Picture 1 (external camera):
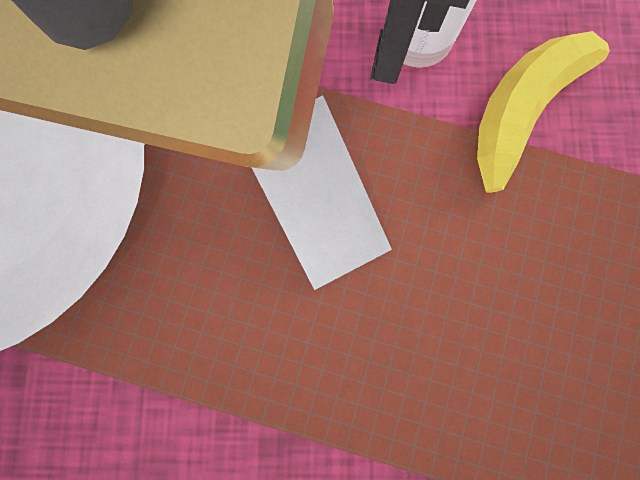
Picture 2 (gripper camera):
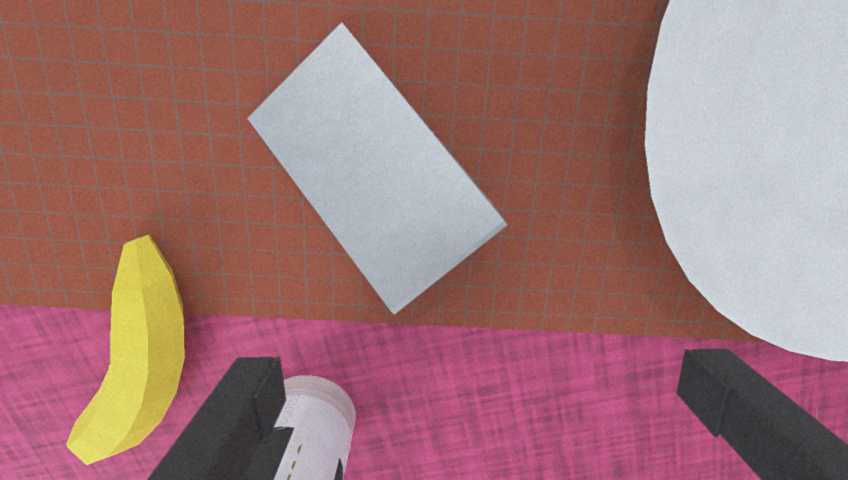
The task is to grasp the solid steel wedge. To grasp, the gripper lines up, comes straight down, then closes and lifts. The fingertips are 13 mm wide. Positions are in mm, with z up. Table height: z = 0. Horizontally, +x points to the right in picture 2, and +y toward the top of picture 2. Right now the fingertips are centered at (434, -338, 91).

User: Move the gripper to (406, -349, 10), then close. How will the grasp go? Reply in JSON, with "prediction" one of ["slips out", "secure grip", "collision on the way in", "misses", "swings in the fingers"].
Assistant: {"prediction": "slips out"}
